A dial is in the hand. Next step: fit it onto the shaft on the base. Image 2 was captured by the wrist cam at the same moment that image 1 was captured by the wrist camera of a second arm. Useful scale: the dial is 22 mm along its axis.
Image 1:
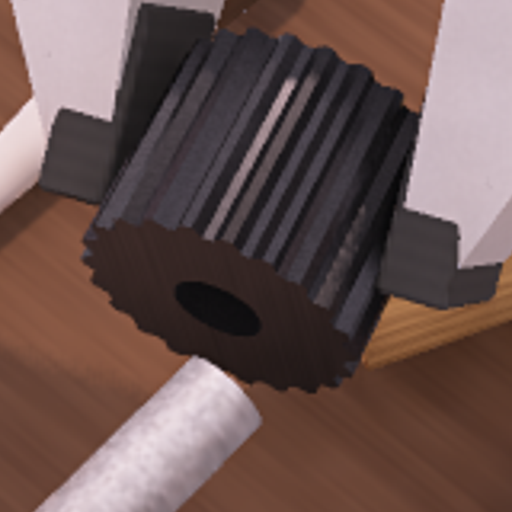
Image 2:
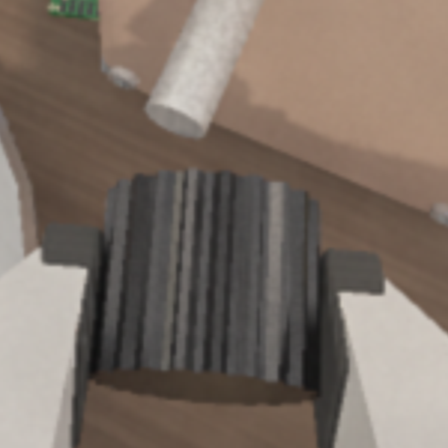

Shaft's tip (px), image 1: (225,392)
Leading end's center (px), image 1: (217,309)
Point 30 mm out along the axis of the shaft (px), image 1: (448,170)
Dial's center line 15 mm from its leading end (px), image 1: (284,181)
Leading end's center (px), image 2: (213,203)
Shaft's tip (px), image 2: (174,121)
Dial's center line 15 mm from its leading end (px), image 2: (206,324)
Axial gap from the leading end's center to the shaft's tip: 7 mm
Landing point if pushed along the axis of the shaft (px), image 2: (233,156)
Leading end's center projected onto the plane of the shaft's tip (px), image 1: (164,360)
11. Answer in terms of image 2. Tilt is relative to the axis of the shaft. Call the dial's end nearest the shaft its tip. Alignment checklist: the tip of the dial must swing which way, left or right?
right
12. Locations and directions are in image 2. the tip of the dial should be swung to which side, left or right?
right
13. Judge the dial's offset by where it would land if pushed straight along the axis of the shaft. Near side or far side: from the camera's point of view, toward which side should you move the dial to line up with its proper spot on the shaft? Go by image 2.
Near side
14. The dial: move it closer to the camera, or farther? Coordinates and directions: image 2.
Closer
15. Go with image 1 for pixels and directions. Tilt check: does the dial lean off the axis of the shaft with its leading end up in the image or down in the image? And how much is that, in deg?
17° down
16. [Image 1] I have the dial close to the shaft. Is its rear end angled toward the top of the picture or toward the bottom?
Top
